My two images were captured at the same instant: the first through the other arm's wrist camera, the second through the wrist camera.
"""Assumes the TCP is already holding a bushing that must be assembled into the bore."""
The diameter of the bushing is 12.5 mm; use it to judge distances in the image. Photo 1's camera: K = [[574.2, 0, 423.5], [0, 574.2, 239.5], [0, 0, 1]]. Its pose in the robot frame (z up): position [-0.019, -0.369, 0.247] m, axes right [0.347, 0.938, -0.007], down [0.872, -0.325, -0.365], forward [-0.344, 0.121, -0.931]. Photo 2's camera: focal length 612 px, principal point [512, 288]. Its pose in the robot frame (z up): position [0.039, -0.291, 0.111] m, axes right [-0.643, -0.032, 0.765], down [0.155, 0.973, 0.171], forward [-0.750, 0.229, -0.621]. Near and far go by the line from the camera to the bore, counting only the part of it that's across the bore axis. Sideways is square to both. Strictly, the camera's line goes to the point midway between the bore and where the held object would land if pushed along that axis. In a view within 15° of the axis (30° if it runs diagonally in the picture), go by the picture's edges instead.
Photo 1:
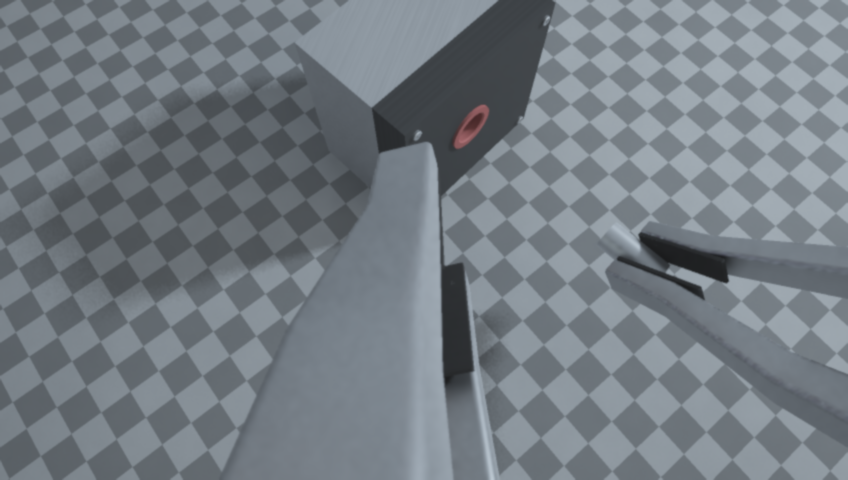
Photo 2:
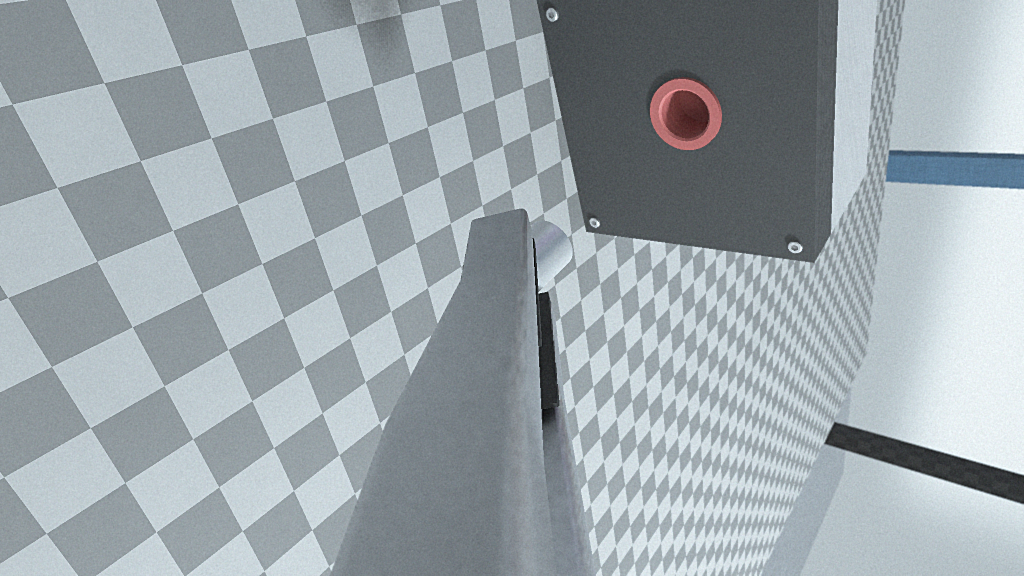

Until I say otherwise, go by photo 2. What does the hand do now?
It's lined up and straight, so push it straight in.
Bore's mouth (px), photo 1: [471, 128]
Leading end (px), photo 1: [606, 233]
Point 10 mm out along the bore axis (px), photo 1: [488, 141]
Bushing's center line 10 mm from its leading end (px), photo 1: [625, 249]
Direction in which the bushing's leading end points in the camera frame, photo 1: [-0.72, -0.65, 0.26]
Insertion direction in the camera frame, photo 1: [-0.72, -0.65, 0.26]
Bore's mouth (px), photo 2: [683, 115]
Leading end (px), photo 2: [550, 243]
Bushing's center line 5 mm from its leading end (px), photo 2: [538, 254]
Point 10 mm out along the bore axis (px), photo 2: [669, 129]
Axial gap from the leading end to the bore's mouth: 75 mm
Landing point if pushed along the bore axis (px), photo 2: [686, 117]
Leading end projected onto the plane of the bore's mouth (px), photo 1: [472, 126]
